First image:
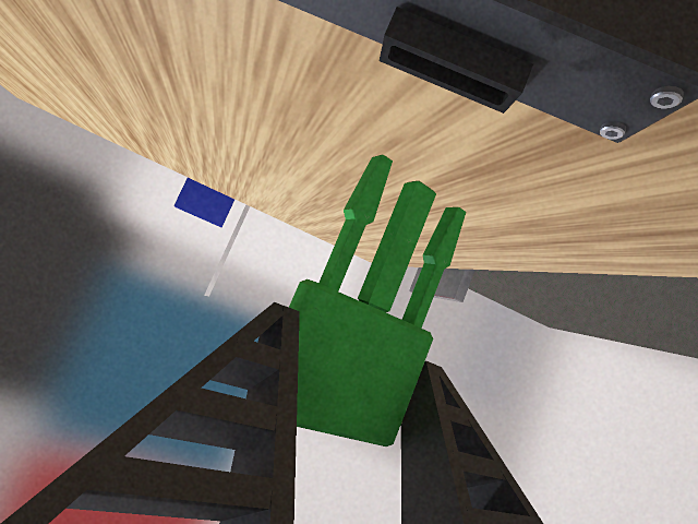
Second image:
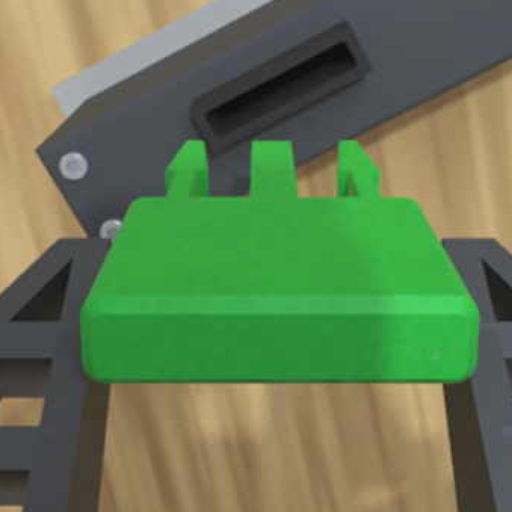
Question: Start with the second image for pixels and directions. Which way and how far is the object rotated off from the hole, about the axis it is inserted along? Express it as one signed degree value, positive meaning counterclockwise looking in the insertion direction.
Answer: -28.1°

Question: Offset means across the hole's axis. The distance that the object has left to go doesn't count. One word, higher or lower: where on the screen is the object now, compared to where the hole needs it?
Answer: lower

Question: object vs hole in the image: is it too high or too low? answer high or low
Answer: low

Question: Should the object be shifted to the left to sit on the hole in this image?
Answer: No
